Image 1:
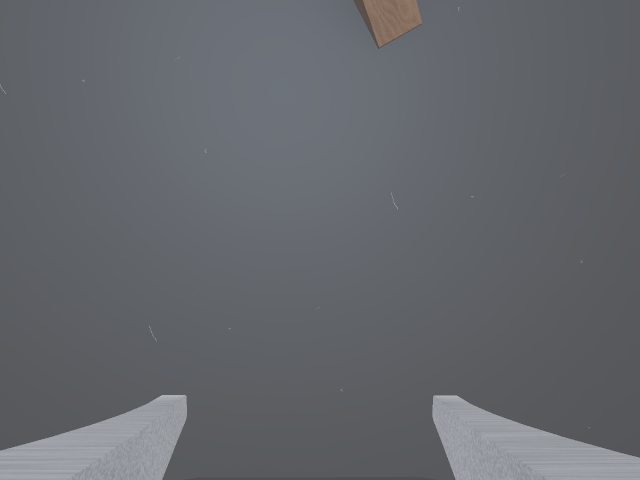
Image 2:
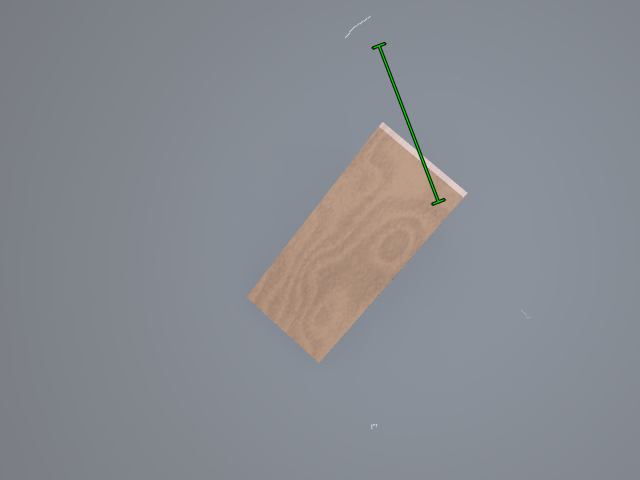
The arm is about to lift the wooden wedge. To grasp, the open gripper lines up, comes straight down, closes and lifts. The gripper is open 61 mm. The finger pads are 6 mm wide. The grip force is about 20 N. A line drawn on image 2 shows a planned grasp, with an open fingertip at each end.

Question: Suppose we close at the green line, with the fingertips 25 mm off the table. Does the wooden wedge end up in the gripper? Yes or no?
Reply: No
